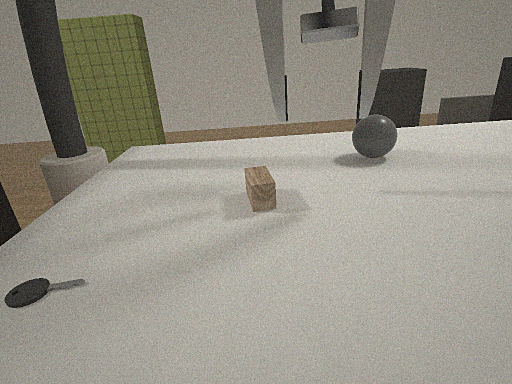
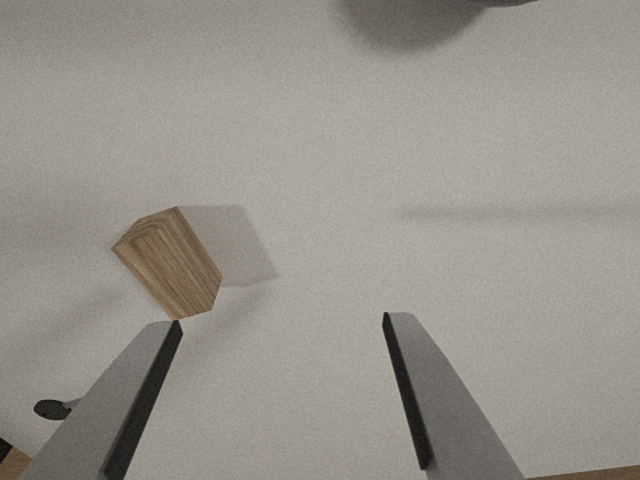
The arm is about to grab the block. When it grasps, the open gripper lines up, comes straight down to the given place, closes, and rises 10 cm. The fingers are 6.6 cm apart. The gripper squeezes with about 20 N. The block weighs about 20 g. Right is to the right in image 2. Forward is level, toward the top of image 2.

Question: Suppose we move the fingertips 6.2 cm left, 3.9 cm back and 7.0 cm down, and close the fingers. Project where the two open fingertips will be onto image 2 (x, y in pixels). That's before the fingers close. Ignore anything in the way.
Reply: (127, 282) and (243, 278)

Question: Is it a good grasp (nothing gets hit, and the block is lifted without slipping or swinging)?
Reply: Yes

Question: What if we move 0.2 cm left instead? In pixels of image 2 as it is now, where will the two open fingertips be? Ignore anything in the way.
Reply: (176, 326) and (377, 318)

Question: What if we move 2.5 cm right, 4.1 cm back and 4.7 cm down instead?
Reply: (277, 309) and (401, 305)

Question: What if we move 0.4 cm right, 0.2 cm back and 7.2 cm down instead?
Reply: (235, 222) and (361, 219)

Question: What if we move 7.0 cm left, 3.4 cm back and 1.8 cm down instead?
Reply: (45, 355) and (202, 348)

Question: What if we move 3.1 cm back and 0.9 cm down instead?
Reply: (207, 361) and (369, 354)

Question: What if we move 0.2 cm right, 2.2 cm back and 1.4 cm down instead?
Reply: (210, 336) and (374, 330)

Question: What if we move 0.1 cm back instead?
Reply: (182, 329) and (381, 321)

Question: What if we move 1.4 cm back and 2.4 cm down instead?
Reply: (208, 304) and (366, 299)
